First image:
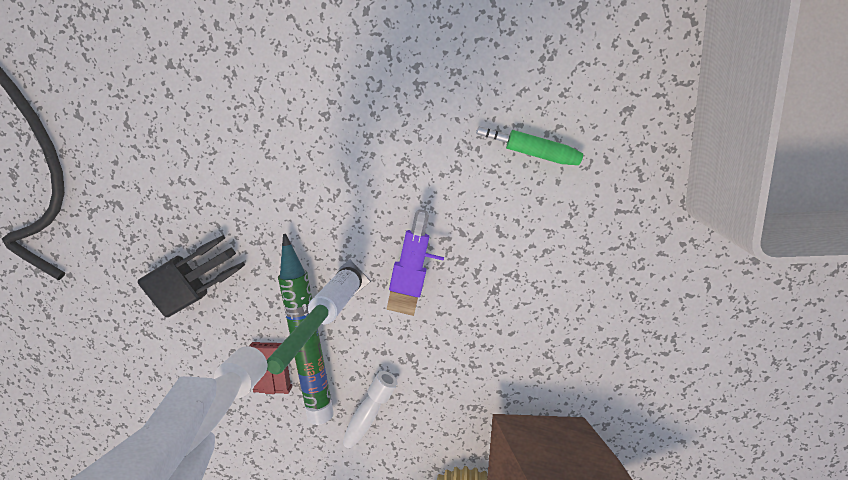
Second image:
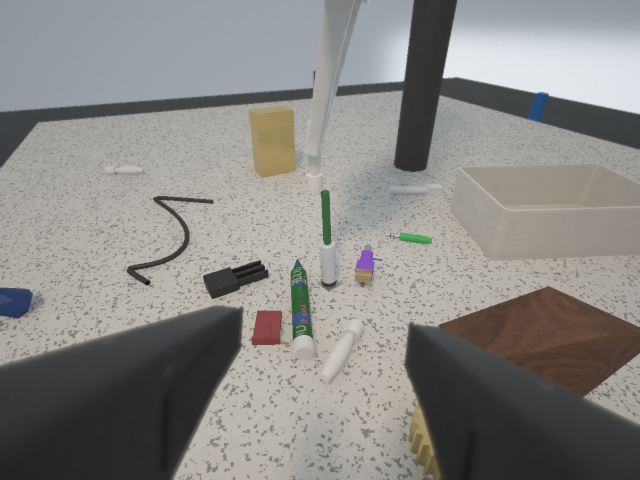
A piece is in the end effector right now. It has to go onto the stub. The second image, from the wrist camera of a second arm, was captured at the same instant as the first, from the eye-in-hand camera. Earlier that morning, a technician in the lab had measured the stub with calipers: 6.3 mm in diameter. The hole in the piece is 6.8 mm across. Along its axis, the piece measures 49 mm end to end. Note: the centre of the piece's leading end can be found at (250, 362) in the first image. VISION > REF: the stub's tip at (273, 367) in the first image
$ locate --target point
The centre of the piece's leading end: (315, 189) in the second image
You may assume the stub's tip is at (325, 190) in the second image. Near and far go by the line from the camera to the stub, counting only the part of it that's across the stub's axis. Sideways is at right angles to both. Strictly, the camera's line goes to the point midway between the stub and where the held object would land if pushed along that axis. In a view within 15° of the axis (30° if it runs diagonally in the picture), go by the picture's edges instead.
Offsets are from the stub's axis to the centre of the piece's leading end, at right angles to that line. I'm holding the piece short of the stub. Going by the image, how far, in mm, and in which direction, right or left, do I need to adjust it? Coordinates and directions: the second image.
7.3 mm, right

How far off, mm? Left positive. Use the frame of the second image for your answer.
7.3 mm

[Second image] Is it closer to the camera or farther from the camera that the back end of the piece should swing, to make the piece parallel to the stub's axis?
Closer

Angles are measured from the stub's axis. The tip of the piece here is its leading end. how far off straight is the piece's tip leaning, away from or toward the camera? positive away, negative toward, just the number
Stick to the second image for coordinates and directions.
-2°

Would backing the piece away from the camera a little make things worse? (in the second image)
Yes
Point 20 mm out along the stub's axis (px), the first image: (241, 403)
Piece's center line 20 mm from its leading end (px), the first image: (216, 396)
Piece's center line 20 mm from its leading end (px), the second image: (314, 162)
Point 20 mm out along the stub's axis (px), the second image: (324, 164)
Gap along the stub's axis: 0.9 mm
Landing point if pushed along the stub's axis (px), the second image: (315, 190)
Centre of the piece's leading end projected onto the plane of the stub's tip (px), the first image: (251, 361)
